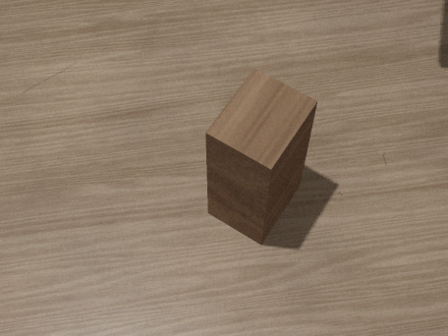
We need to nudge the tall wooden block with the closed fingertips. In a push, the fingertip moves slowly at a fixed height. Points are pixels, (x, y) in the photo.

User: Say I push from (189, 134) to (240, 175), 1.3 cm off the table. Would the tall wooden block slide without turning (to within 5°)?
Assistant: Yes.
